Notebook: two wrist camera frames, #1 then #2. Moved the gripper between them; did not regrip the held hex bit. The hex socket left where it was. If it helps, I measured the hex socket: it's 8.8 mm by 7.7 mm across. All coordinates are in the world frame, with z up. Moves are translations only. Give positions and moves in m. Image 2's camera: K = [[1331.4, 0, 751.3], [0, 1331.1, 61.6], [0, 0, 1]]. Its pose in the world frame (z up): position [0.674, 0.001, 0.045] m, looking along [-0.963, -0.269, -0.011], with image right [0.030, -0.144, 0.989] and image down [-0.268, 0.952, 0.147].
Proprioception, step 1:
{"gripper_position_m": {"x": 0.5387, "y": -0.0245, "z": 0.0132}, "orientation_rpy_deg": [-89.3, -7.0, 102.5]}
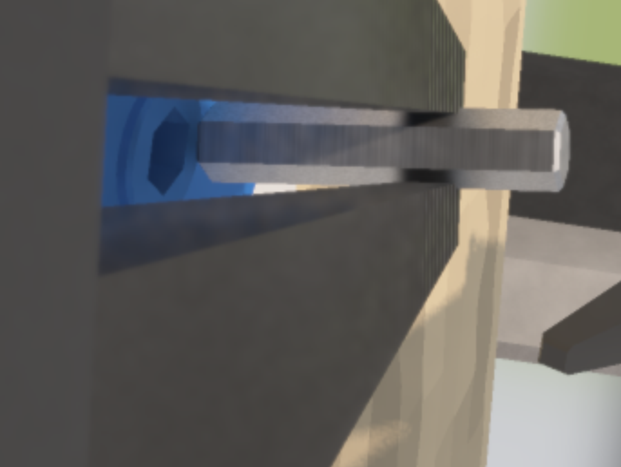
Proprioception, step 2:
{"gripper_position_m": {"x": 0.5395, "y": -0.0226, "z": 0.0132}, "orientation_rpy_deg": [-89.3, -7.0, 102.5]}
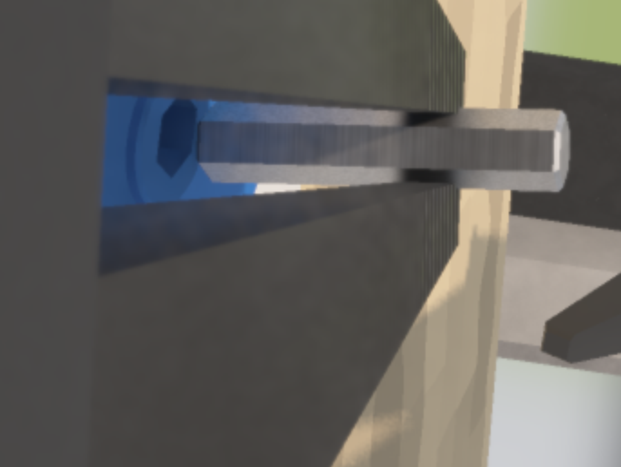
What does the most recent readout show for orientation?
[-89.3, -7.0, 102.5]
